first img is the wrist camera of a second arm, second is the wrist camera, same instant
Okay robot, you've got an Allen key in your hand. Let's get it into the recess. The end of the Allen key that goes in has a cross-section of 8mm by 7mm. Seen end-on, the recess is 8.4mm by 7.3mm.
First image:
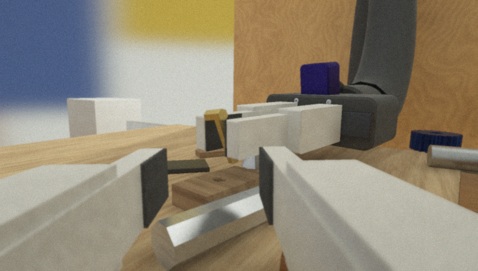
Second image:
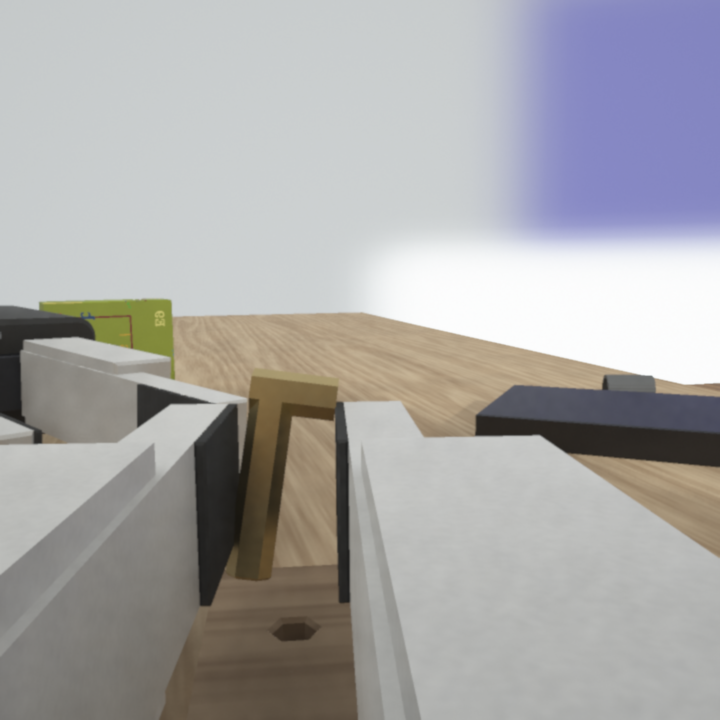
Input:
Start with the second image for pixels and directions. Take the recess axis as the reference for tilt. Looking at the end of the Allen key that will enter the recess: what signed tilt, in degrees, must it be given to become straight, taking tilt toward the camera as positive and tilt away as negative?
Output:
-16.2°

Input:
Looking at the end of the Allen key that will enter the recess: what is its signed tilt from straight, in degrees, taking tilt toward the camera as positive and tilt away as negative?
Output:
16.2°

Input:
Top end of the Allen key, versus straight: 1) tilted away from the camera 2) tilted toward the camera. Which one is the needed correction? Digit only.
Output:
2

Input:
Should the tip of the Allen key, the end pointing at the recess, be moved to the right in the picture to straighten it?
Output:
Yes

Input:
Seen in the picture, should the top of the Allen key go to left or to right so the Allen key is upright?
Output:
left

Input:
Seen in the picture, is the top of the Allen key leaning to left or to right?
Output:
right

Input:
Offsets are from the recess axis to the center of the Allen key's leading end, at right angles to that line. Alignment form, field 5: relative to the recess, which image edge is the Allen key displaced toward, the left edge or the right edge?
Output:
Left edge

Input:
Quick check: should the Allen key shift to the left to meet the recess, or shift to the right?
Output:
It should shift to the right.

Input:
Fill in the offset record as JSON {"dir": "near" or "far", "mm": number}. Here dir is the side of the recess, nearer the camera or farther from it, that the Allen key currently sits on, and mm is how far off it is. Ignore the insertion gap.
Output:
{"dir": "near", "mm": 5}
